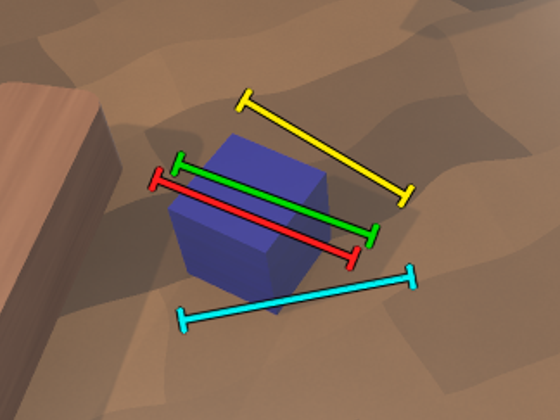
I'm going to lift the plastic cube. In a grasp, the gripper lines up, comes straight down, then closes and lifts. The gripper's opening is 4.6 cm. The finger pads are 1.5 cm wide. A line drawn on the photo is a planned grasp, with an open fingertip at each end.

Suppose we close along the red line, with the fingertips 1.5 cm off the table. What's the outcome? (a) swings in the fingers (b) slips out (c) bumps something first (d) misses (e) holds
e
